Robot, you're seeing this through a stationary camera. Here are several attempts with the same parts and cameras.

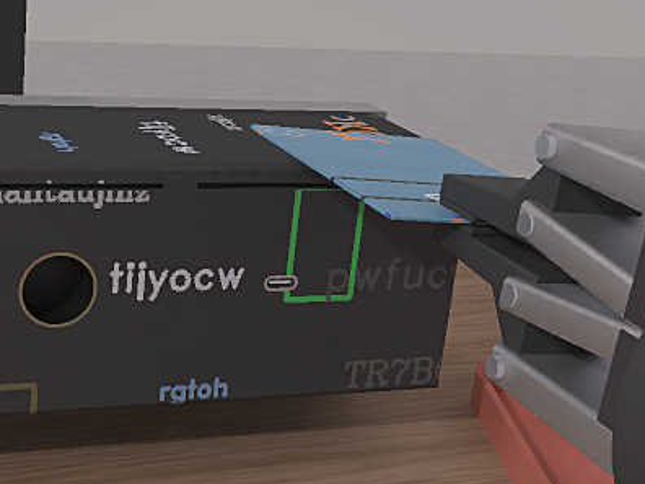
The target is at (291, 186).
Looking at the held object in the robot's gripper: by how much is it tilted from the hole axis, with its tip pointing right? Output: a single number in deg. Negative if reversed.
1

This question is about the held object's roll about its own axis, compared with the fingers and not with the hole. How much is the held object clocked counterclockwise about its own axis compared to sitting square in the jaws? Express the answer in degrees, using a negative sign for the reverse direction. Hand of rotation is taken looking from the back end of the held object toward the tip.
0

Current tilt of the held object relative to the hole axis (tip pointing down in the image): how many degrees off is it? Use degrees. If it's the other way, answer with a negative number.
1

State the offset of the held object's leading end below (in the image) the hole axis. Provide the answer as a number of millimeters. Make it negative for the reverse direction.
-15.3

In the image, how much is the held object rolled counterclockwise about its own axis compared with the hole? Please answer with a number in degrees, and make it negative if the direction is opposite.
-3
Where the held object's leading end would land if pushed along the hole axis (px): (333, 127)

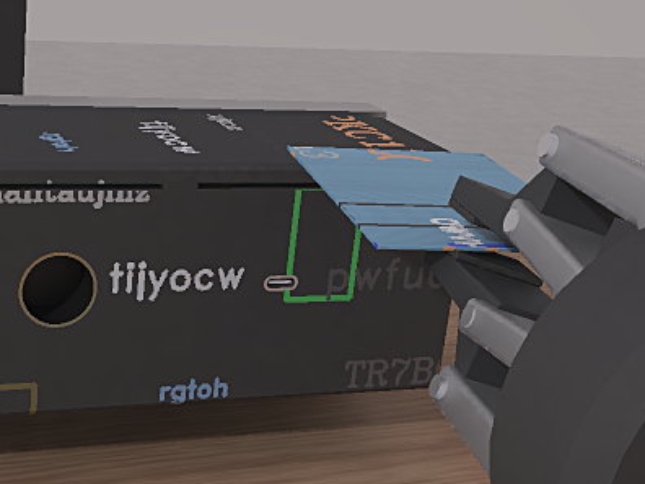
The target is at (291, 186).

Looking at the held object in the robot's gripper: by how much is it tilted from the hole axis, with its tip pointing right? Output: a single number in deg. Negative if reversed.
10

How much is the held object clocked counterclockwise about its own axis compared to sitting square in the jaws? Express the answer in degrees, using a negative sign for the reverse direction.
17

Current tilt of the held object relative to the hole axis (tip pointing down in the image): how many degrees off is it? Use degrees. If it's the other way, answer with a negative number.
1

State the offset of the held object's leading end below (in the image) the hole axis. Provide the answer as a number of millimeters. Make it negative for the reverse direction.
-11.6

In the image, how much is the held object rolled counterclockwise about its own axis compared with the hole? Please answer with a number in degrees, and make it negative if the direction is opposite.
1
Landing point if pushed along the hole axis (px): (362, 138)

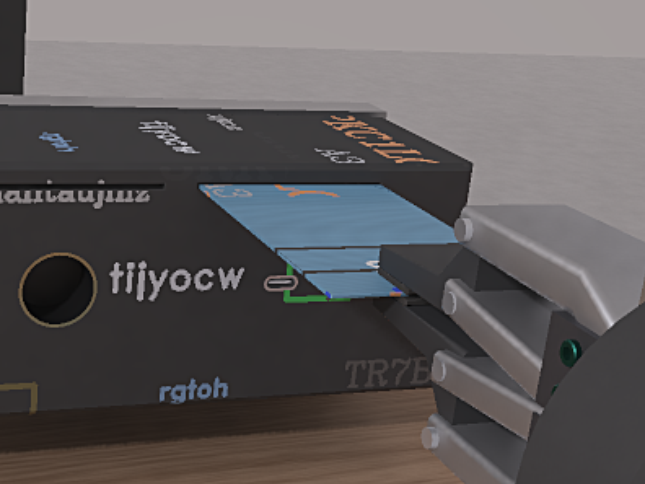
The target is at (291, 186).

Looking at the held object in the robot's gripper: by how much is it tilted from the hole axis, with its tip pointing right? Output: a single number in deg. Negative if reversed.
0

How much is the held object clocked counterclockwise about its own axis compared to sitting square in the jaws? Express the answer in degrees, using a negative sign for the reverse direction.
0

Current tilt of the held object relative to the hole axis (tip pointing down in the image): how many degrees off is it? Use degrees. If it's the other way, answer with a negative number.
0

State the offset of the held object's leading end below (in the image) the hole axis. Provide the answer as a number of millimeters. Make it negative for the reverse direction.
0.0

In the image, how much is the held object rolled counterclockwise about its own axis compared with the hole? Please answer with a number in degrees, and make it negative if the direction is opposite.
0
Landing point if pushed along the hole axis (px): (291, 186)

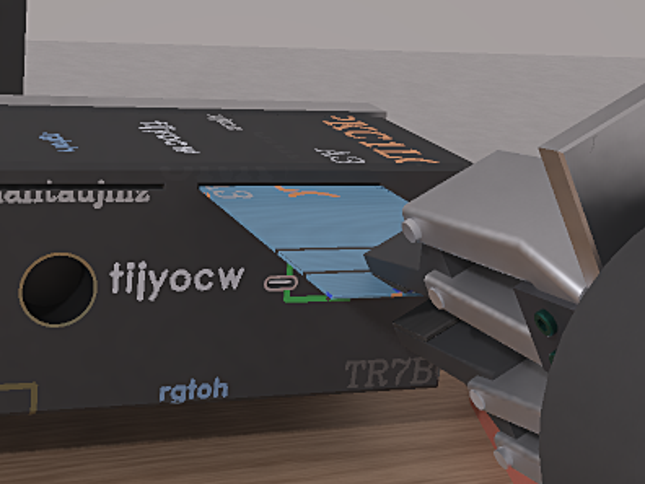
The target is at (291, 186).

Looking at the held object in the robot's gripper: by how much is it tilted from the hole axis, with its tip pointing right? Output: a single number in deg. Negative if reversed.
0

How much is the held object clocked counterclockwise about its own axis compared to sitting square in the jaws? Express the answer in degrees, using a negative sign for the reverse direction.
-29

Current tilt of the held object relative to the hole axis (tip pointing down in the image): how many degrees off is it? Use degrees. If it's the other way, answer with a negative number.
0

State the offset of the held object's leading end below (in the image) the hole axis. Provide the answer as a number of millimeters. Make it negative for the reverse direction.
0.1

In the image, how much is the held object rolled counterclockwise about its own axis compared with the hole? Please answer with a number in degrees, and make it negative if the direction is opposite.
0
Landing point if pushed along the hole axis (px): (291, 186)

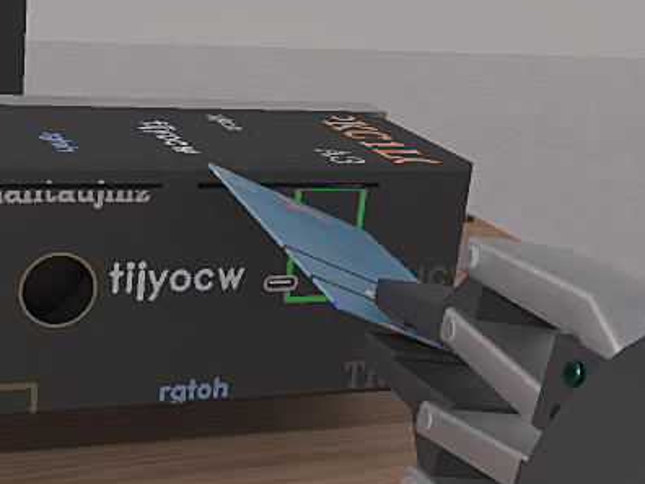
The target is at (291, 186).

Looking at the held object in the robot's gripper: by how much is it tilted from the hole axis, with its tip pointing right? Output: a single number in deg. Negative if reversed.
1

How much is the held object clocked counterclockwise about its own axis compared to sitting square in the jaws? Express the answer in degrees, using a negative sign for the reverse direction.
-14

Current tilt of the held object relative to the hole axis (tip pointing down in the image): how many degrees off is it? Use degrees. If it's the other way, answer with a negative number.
-6

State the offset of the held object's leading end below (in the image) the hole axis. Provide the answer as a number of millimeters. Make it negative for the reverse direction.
3.4

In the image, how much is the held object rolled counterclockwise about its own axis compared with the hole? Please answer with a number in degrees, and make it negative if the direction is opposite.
-22
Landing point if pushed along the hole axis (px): (288, 198)

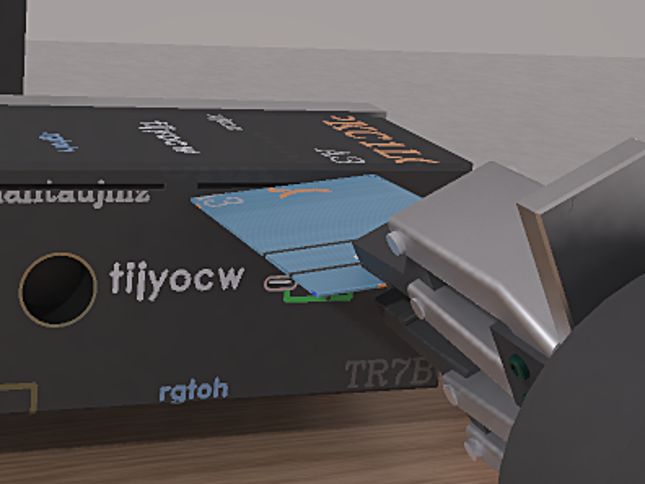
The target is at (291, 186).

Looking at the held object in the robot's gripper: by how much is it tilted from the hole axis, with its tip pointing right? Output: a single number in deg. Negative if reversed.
0

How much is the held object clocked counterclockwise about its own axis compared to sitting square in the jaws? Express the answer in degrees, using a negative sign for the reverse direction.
-22

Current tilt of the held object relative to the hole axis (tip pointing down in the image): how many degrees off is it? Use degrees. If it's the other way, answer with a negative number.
3

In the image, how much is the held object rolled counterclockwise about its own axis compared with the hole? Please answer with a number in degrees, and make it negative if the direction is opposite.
7
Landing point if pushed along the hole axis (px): (283, 186)

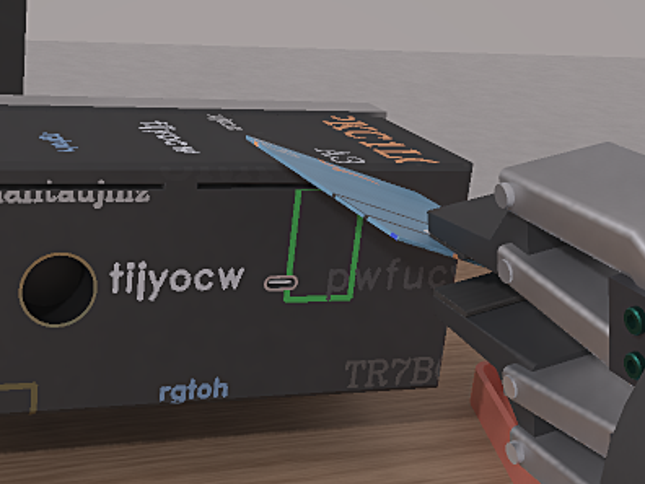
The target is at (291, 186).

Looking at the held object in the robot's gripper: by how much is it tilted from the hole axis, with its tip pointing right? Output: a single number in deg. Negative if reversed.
0

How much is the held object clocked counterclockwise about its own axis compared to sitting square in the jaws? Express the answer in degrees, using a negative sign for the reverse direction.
-30

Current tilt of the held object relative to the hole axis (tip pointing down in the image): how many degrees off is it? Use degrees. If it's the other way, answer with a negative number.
0

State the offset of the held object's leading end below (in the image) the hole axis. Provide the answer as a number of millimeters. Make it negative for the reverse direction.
-7.9

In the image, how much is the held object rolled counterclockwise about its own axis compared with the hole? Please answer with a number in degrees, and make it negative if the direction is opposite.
-17
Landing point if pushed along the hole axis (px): (316, 155)

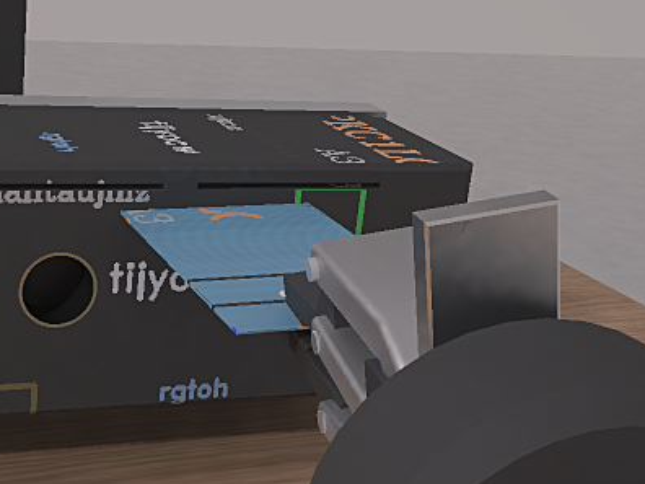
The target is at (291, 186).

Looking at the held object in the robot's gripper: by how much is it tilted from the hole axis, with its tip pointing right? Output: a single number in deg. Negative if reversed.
-1

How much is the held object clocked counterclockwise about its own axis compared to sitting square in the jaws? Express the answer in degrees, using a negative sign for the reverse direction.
-10

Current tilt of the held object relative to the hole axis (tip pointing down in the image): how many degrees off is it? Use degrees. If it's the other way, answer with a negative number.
0

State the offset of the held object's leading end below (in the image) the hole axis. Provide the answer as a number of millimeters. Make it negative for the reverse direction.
3.8

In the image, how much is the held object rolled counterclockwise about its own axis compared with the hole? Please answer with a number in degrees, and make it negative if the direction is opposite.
2
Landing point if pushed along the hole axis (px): (216, 207)
